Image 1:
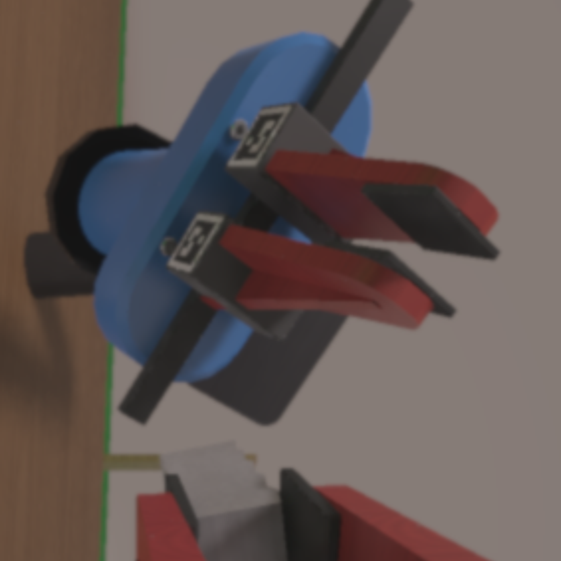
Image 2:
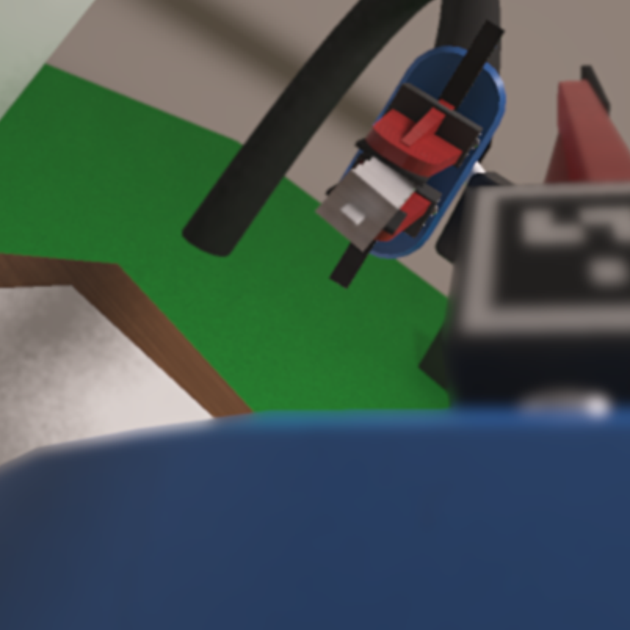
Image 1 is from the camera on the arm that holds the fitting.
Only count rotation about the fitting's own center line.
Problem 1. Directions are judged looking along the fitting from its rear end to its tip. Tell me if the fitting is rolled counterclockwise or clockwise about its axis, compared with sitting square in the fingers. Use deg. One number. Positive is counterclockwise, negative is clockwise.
8.6
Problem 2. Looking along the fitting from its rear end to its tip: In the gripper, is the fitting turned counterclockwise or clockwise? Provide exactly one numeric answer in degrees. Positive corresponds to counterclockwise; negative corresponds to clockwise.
8.6
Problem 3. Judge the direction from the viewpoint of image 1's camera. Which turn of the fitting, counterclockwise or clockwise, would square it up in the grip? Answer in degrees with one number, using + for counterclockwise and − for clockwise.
-8.6
